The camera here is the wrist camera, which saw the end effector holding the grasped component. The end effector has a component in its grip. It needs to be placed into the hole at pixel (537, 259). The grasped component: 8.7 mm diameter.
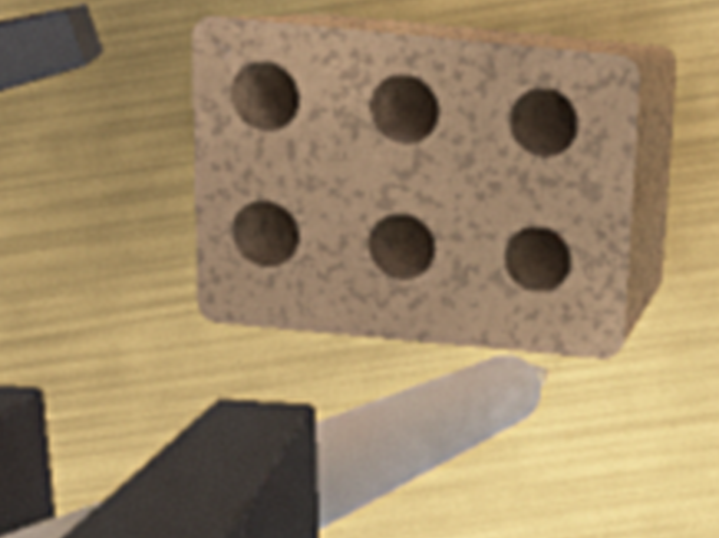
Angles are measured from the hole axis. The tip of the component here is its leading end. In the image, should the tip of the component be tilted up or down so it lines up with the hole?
up
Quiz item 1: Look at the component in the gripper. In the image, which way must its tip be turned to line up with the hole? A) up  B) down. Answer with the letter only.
A
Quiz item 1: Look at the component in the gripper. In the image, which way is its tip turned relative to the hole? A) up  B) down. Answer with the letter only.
B
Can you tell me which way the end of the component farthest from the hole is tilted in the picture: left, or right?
Left
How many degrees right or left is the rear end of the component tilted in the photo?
5° left.
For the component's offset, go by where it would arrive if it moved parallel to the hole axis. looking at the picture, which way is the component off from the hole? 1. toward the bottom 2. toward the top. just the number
1
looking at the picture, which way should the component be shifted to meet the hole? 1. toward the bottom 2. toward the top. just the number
2
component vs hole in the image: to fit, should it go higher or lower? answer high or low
high
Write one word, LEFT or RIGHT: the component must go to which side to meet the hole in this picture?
LEFT
